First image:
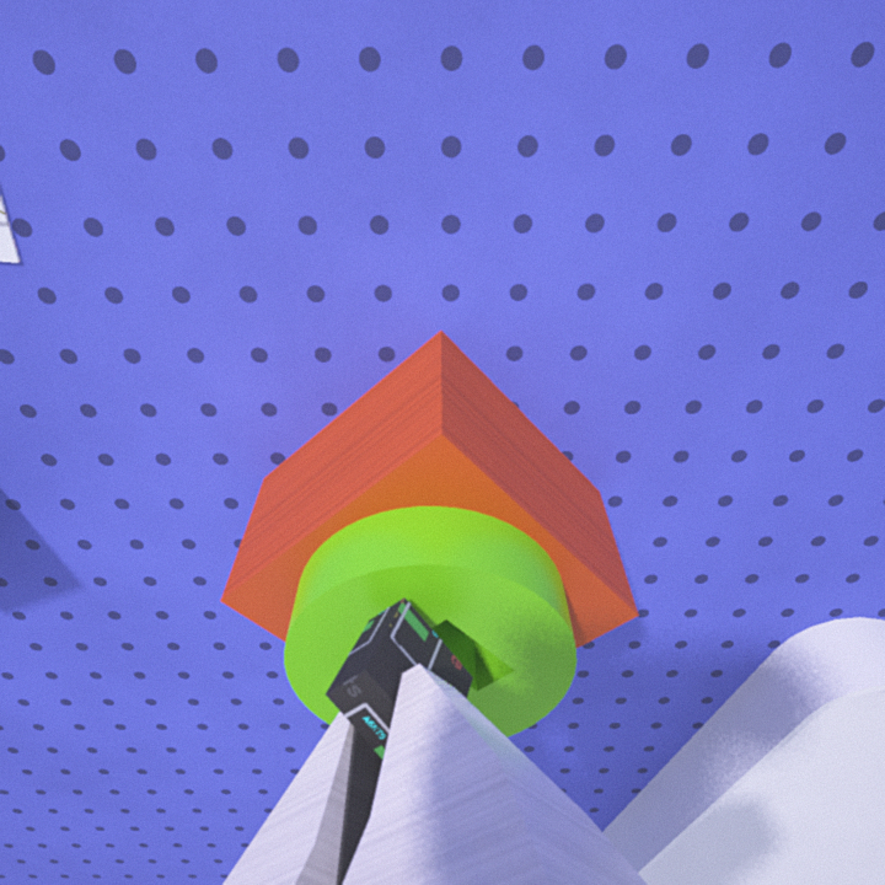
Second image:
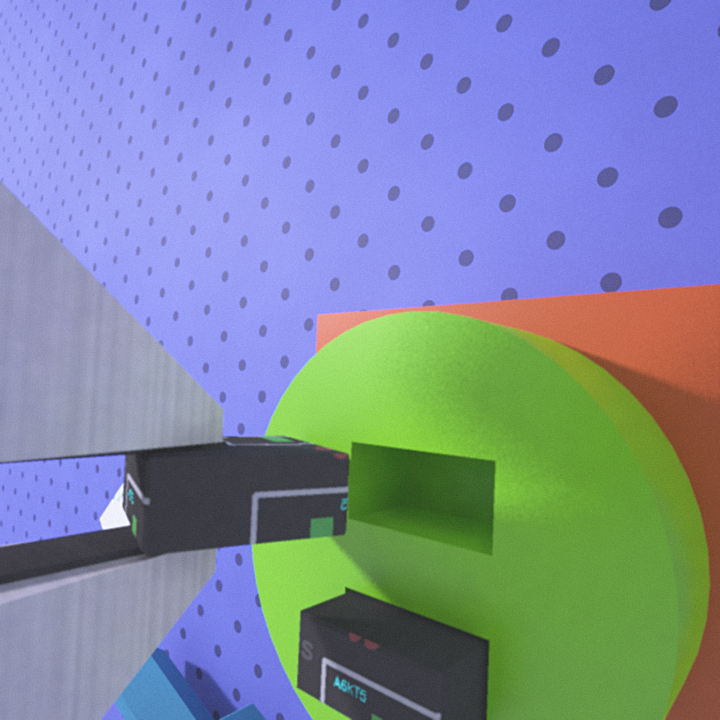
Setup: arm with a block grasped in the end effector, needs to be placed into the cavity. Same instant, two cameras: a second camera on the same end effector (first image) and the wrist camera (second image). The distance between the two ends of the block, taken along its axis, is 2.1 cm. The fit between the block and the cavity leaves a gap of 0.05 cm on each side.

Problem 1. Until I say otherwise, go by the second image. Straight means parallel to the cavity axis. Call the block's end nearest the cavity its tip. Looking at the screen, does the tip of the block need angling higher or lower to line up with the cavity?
Higher
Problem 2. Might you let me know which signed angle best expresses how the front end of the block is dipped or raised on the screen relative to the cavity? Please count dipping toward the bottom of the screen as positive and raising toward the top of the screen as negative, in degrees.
+5°
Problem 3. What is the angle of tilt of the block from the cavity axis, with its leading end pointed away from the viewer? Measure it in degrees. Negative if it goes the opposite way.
-20
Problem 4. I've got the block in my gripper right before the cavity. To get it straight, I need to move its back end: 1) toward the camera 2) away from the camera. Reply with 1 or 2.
1
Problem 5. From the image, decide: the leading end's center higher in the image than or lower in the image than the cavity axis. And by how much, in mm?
Higher, 3 mm
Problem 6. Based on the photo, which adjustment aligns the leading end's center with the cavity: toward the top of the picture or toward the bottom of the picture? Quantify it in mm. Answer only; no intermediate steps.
Down, 3 mm
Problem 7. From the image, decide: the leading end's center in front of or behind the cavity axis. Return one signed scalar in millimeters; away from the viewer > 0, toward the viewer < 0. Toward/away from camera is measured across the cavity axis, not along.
+11
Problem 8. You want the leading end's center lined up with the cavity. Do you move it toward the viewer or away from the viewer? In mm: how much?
Toward, 11 mm
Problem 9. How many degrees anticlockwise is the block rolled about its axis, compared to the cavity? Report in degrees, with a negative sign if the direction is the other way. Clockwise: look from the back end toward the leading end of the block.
0
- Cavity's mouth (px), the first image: (462, 657)
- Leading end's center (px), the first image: (421, 647)
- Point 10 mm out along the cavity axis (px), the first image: (464, 703)
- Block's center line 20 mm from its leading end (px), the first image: (386, 727)
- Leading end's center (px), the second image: (313, 478)
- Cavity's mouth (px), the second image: (414, 492)
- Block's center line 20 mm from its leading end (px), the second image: (138, 487)
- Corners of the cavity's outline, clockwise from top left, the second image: (351, 441), (495, 460), (492, 556), (348, 518)
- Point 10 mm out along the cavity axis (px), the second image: (357, 504)
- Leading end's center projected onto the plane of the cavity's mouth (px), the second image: (340, 475)
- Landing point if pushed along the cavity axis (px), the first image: (422, 625)
